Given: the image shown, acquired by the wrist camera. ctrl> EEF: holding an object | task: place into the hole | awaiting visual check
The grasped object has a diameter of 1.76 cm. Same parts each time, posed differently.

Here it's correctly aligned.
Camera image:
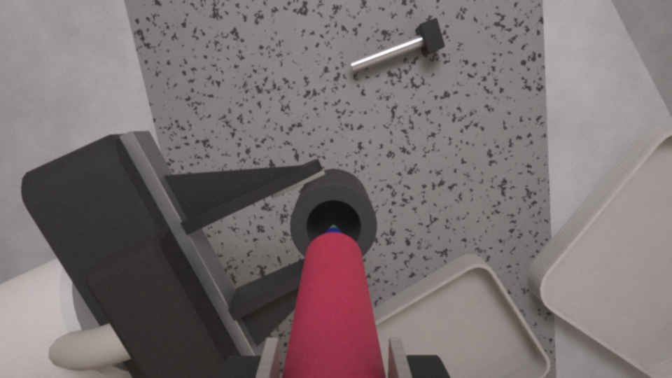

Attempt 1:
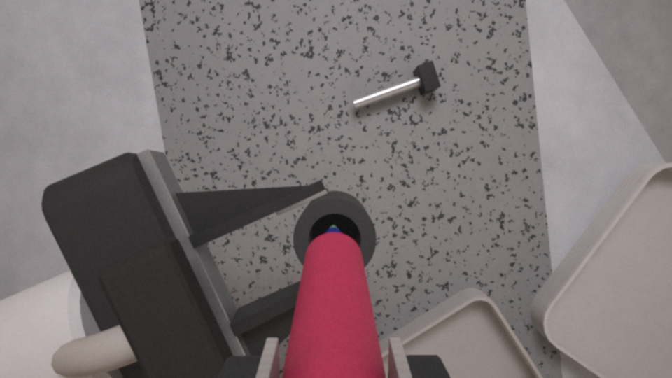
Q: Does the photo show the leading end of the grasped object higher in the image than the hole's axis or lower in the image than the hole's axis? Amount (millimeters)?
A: 6.3 mm higher
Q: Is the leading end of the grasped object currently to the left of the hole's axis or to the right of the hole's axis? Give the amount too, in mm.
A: 0.4 mm left
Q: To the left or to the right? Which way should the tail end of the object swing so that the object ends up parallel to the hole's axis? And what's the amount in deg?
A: 0.6° left
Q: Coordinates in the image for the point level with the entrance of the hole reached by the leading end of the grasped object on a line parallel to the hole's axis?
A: (333, 224)

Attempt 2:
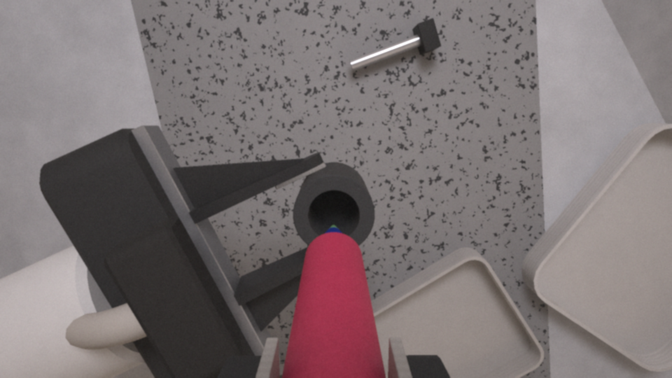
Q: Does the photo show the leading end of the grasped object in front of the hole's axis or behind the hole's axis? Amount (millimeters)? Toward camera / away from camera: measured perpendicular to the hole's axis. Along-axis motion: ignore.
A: 2.0 mm behind
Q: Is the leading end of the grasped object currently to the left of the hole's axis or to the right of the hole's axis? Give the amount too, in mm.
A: 0.2 mm left
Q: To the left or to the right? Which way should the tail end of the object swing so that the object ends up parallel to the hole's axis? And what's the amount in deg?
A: 0.0°
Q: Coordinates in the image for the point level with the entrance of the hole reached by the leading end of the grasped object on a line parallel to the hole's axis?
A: (333, 220)

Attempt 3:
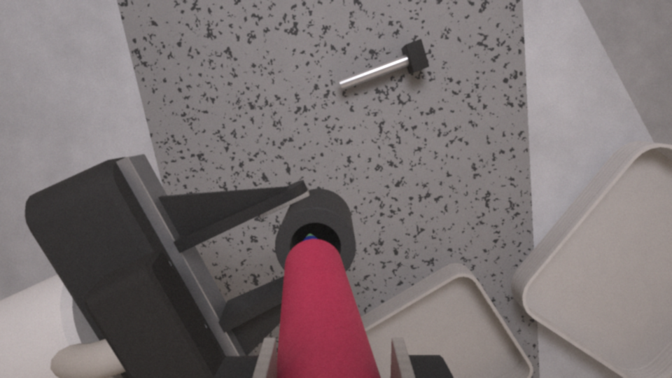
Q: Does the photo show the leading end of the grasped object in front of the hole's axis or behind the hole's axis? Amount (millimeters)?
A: 8.0 mm in front
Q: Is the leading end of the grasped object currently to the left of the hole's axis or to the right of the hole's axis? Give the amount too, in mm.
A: 2.9 mm left
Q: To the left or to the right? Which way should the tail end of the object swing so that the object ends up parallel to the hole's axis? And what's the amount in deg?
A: 4.9° left
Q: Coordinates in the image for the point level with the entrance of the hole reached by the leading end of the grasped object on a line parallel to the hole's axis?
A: (311, 228)

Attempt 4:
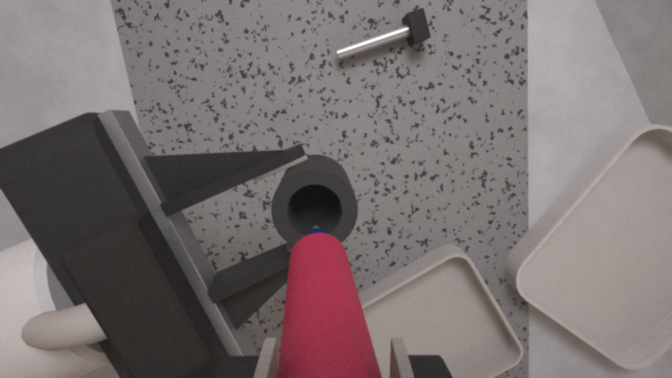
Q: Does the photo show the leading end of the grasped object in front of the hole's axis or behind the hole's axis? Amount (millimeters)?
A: 6.0 mm behind
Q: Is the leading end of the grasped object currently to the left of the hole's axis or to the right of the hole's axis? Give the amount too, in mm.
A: 0.7 mm right
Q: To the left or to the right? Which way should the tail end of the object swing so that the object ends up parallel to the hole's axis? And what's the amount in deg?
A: 1.9° left
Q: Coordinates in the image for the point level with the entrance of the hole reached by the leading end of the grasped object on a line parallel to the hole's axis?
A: (315, 225)

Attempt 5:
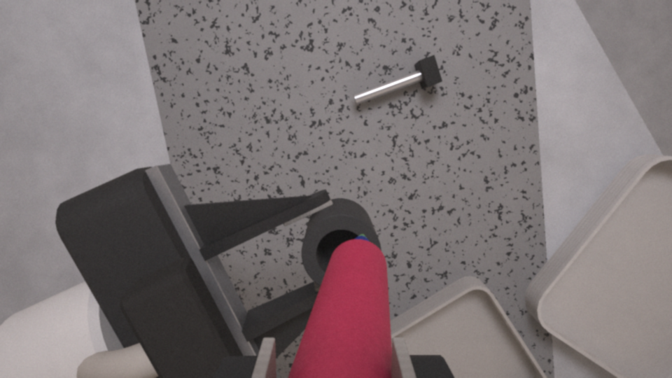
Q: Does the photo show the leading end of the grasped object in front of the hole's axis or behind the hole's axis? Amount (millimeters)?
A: 9.9 mm in front
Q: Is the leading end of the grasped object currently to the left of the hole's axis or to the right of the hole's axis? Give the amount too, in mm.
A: 9.6 mm right
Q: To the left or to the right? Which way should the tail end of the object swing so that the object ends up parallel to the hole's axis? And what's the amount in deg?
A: 6.4° right
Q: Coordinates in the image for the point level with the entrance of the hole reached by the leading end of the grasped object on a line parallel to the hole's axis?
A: (360, 228)

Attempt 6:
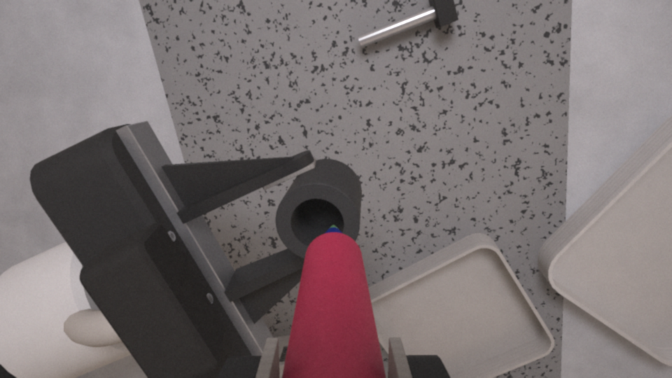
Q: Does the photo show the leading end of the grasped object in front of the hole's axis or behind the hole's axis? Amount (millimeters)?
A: 2.1 mm in front
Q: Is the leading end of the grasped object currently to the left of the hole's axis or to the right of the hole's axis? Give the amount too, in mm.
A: 6.6 mm right
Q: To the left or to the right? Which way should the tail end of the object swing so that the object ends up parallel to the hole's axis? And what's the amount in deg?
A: 3.2° left
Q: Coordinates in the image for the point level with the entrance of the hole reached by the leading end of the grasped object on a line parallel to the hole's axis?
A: (334, 223)

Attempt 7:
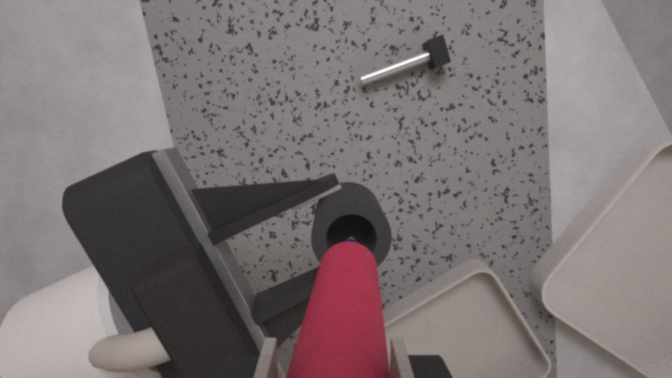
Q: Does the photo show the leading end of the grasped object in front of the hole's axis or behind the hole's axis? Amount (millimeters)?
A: 3.7 mm in front
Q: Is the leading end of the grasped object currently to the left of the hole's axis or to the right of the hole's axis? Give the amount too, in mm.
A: 0.1 mm left
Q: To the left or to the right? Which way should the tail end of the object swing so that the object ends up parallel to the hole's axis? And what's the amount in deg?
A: 3.5° right
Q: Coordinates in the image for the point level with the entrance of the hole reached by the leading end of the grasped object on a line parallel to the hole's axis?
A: (350, 230)
